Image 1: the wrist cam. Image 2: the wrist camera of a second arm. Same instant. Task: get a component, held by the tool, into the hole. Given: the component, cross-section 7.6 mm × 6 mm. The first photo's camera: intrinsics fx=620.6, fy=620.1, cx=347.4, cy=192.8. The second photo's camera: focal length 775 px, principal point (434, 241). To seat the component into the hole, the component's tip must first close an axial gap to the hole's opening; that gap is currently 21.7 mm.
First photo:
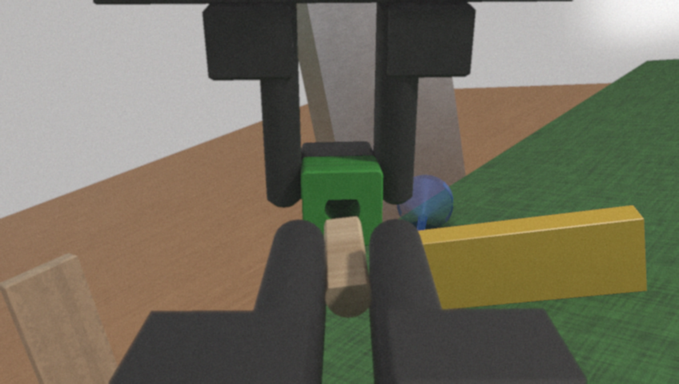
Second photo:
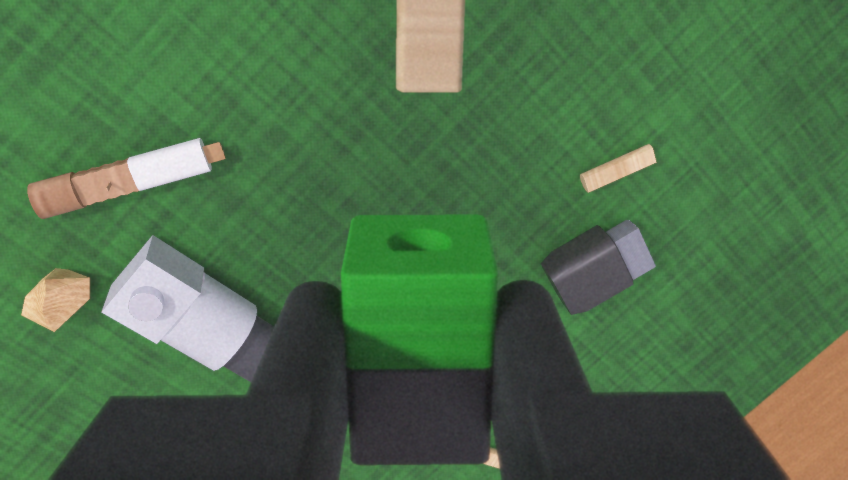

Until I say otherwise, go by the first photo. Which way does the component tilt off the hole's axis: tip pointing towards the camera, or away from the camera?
Towards

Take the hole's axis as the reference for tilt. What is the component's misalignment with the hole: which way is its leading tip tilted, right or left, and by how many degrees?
Right, 2 degrees

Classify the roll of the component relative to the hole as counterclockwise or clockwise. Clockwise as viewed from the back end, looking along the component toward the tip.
Counterclockwise

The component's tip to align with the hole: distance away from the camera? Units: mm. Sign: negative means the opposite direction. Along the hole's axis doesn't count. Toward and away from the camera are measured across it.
4

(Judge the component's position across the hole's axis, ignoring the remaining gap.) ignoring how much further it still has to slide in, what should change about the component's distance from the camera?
make it farther

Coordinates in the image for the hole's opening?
(342, 209)

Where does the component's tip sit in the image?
(342, 227)

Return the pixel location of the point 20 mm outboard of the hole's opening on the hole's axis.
(347, 242)

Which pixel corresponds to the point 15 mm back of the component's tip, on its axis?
(345, 260)

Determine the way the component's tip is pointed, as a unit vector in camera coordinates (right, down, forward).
[-0.04, -0.35, 0.94]

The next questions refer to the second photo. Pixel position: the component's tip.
(428, 88)

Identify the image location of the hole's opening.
(419, 242)

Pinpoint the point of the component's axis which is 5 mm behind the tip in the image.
(429, 44)

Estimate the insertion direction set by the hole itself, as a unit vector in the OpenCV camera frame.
[0.00, 0.91, 0.42]

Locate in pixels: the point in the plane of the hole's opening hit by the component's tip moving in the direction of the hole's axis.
(428, 255)

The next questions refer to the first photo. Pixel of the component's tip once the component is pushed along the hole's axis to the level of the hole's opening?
(337, 194)

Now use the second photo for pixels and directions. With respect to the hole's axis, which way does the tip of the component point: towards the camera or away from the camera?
Towards

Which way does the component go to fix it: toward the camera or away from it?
Away from the camera, 4 mm.

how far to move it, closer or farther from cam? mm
farther, 4 mm
